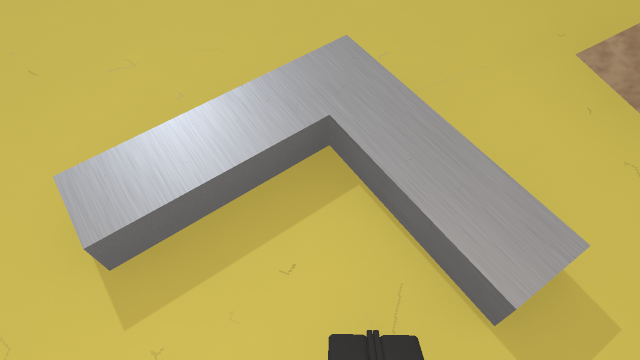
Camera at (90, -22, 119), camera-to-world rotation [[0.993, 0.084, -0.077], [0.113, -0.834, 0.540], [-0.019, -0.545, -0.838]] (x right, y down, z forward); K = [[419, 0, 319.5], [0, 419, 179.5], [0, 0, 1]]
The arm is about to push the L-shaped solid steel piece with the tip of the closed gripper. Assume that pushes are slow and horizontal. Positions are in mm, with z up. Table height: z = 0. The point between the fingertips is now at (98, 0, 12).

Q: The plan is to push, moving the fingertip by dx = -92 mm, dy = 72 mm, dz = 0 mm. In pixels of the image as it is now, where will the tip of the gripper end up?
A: (118, 104)

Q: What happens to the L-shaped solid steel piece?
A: It slides, and turns clockwise by about 35° (seen from above).

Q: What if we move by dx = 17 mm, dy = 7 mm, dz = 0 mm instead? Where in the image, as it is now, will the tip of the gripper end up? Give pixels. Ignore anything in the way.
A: (443, 329)

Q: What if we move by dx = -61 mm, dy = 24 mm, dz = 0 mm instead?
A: (160, 235)

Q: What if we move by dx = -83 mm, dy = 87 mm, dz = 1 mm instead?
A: (155, 73)

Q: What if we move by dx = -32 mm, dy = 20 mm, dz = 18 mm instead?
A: (246, 230)
